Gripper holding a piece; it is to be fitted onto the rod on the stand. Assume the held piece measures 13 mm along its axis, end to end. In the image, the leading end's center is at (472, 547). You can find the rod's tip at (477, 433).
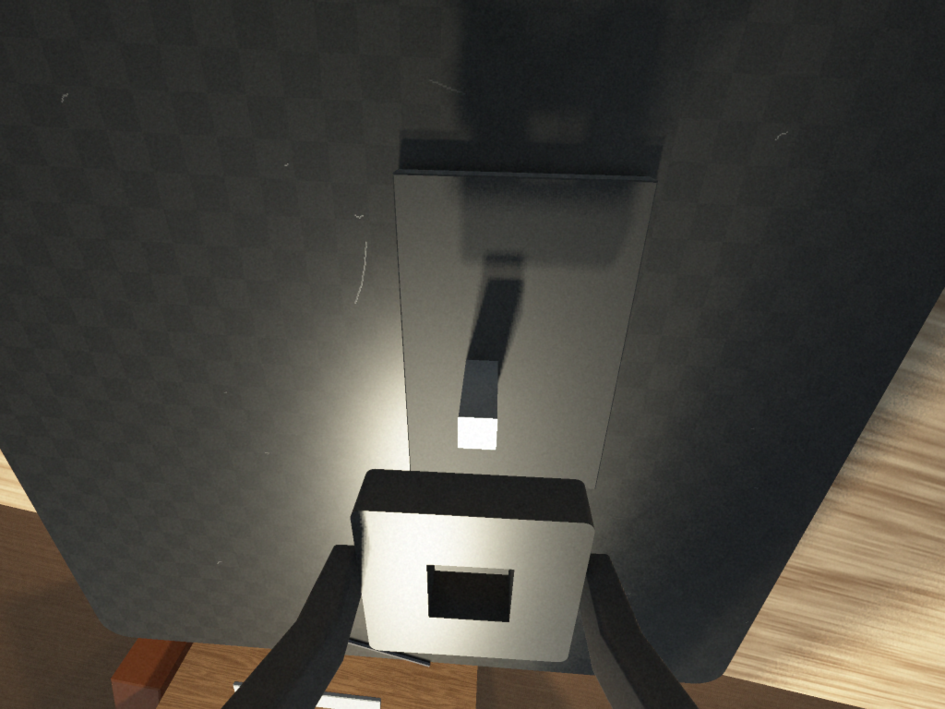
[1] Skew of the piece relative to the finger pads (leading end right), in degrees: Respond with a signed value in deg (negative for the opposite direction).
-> 2

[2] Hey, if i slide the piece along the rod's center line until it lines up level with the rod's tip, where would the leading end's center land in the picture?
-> (479, 439)

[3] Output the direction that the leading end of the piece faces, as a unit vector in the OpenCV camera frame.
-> [0.05, -0.48, 0.88]

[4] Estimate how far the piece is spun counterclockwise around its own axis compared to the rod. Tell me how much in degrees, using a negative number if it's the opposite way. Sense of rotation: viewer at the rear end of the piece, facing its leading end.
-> 0

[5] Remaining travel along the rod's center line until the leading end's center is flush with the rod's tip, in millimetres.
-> 44.8 mm

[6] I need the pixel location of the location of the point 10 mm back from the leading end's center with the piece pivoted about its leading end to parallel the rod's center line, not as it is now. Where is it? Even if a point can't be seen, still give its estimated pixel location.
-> (470, 582)

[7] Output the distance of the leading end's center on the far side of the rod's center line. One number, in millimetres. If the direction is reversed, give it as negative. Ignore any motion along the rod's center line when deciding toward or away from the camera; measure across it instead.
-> 2.5

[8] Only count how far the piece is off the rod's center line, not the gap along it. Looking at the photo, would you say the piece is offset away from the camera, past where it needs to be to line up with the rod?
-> Yes

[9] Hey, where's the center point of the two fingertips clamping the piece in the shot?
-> (470, 571)

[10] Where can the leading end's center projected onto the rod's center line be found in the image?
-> (469, 541)

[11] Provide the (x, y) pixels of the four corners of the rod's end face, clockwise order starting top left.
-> (458, 417), (497, 419), (495, 449), (458, 447)

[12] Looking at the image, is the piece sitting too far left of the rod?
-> No

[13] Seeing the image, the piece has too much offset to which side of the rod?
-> The right
